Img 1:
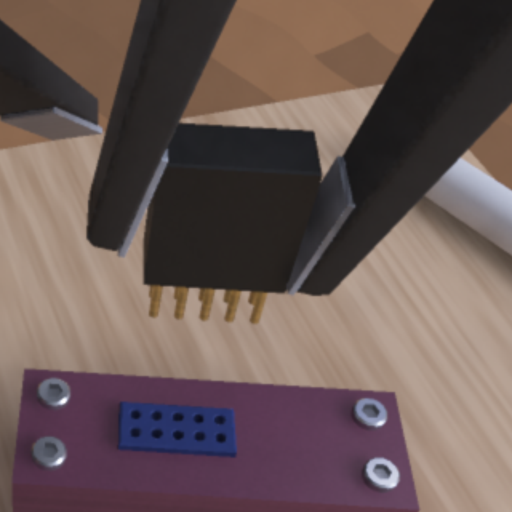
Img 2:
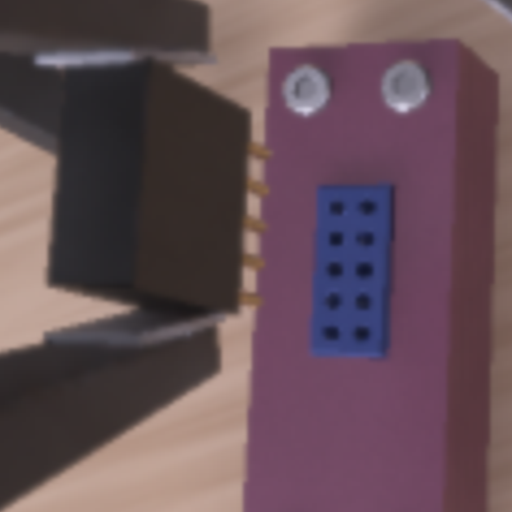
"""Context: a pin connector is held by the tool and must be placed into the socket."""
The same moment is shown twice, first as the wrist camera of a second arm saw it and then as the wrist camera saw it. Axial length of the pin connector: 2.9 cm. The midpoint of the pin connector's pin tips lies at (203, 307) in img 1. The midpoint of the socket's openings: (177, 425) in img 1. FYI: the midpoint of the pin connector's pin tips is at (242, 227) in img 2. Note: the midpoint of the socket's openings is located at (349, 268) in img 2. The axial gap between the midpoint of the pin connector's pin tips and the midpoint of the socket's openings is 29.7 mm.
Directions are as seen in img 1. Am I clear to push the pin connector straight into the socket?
Yes. It's lined up and straight, so guide it straight in.
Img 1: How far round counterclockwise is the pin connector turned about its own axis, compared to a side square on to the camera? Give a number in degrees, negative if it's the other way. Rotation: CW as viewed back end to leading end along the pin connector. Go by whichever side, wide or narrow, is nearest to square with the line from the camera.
11.4
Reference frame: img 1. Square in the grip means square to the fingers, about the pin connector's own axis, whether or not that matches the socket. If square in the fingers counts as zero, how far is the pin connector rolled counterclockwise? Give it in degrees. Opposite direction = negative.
0.0
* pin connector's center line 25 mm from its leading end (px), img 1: (233, 171)
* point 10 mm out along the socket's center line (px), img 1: (185, 390)
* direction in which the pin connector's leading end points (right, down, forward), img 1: [-0.03, 0.64, 0.77]
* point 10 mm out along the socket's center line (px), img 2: (316, 256)
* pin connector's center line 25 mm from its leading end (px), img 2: (119, 179)
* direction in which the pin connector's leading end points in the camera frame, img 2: [0.45, 0.22, 0.87]
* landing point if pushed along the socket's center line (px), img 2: (350, 268)
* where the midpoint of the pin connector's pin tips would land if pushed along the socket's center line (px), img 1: (177, 425)
